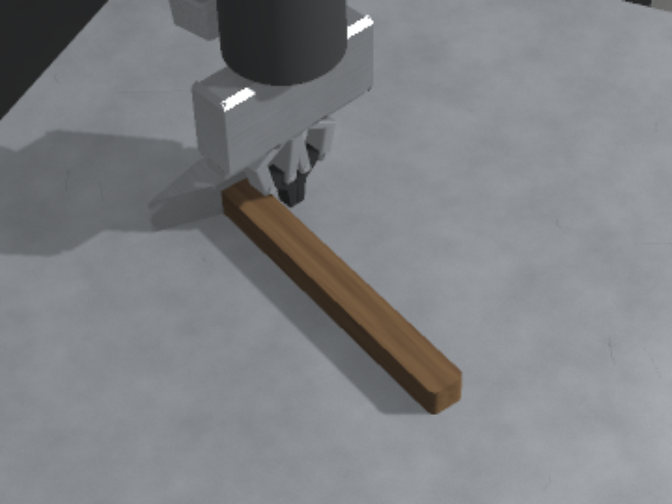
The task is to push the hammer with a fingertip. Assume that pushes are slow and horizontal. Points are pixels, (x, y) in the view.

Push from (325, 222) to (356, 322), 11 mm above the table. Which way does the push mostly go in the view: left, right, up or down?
down

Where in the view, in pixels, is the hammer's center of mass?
(242, 189)

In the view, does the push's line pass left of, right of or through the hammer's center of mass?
Right of it

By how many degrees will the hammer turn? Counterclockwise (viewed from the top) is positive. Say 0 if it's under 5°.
-11
